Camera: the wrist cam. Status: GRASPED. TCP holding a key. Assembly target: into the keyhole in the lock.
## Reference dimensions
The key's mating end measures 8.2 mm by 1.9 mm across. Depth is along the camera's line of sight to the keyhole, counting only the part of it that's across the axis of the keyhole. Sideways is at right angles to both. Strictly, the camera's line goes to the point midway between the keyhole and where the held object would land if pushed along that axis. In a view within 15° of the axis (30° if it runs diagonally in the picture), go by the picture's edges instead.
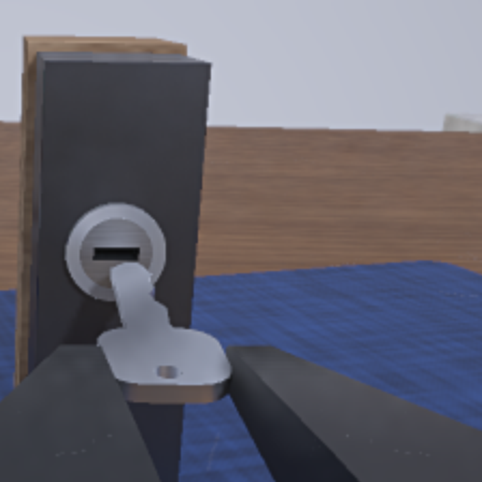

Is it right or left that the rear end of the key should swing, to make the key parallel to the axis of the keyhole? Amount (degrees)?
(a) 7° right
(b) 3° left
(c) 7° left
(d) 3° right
d

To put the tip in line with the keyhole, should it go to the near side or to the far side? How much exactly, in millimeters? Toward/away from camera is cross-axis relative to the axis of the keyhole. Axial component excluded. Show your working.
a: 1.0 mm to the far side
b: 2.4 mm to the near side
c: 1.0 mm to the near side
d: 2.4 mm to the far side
Tip at [130, 267], keyhole at [116, 253]
Gap along the axis ≈ 4.0 mm
Pushed straight in, it lands at [128, 261]
Its miss has a component of 12.0 px to the far side
Scale that way ≈ 4.92 px/mm
Offset = 12.0 / 4.92 = 2.4 mm
=> b

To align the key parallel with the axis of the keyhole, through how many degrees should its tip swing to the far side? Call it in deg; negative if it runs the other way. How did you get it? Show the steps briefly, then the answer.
If it were straight, the key would be seen about 18° from end-on
It's seen about 22° from end-on
Its rear end leans 22 - 18 = 4° to the far side, so its tip points to the near side
=> 4

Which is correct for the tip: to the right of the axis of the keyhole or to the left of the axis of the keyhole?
Right

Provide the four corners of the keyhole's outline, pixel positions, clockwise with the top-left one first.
[93, 246], [139, 247], [138, 261], [92, 260]

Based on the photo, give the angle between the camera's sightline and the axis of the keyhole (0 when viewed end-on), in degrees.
17°

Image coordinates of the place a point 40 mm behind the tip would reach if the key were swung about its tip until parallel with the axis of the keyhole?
[169, 345]

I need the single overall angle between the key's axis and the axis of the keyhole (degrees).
5°
